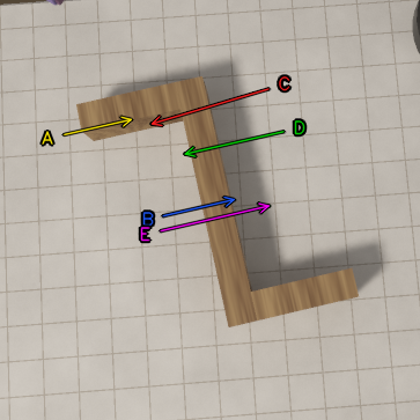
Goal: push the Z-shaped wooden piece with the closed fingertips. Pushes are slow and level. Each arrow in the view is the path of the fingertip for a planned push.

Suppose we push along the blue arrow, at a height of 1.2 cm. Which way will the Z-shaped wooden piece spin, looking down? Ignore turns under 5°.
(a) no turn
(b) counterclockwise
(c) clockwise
a
